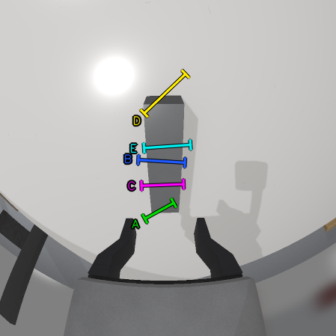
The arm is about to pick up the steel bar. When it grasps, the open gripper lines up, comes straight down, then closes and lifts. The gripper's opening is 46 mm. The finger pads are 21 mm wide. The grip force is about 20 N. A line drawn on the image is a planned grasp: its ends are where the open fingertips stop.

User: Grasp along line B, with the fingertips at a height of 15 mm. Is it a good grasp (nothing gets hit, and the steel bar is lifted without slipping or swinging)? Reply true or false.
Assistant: true
